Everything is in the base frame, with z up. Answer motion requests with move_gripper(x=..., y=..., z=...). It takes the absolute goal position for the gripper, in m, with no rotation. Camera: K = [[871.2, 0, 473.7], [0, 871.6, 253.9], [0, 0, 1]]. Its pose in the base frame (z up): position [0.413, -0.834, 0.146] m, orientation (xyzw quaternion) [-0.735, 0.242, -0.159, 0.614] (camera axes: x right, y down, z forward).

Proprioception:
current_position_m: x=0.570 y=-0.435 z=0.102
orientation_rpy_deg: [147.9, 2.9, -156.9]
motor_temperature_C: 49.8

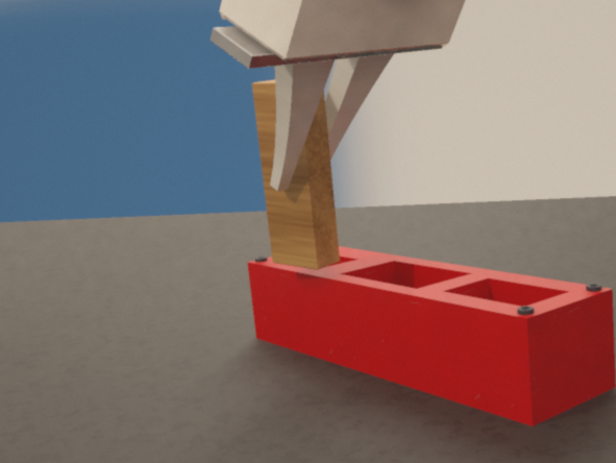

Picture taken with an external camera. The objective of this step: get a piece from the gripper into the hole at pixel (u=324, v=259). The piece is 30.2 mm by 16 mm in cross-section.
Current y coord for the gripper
-0.435
